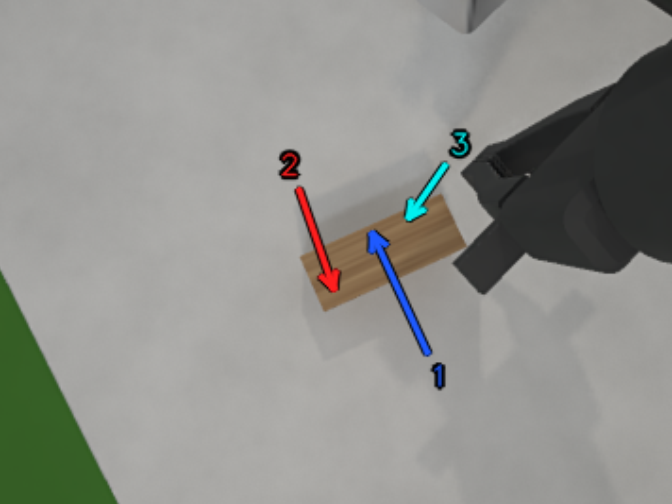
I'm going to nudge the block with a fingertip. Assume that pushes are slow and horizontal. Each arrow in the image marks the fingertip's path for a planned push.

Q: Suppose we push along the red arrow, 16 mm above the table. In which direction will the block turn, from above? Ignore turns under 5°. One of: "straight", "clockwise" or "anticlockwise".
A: anticlockwise
